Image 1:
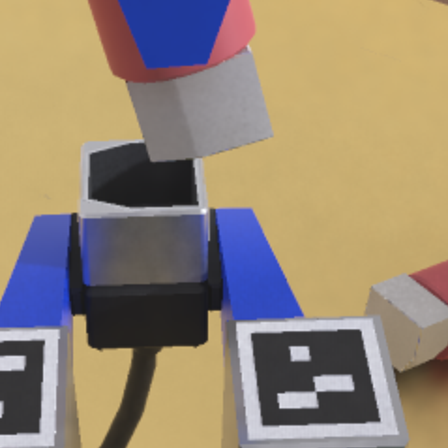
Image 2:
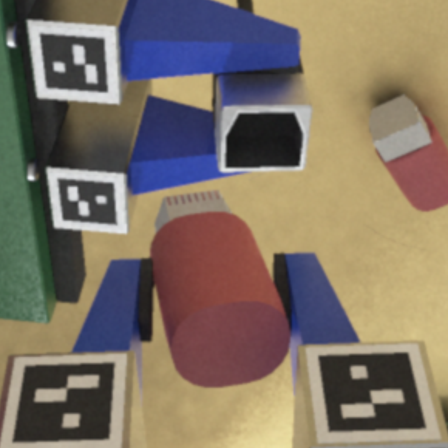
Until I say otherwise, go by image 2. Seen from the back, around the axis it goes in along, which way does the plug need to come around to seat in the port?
Clockwise

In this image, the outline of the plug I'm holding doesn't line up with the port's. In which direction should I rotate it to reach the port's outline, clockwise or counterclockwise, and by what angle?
Clockwise, 3.2°.

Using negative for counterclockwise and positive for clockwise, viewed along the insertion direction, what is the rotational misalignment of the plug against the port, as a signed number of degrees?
-3.2°

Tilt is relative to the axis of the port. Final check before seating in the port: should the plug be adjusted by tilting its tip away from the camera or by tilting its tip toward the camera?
It should be adjusted by tilting its tip 13.7° toward the camera.

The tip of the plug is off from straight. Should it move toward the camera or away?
toward

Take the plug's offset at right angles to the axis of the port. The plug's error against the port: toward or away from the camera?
Away

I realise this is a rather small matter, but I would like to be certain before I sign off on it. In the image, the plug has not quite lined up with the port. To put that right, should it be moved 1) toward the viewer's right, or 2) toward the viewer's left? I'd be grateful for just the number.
1

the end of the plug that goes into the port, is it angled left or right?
left
